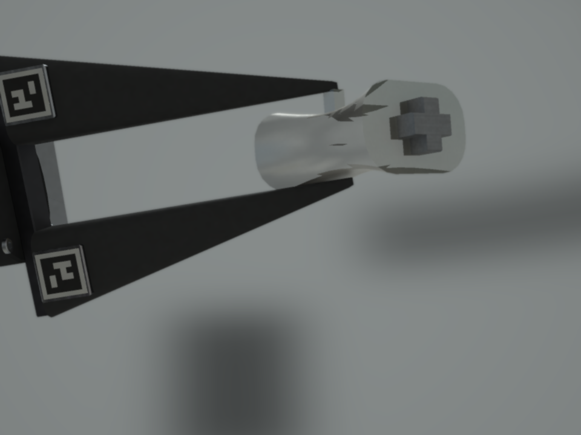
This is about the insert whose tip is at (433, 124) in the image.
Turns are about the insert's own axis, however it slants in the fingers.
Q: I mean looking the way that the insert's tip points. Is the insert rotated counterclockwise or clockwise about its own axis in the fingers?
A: Counterclockwise
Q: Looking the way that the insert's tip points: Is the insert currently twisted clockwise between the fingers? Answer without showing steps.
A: No
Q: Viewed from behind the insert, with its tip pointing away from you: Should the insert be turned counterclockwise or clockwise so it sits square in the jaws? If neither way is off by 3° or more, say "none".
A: Clockwise
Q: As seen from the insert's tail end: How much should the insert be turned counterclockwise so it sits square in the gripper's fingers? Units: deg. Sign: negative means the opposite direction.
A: -9
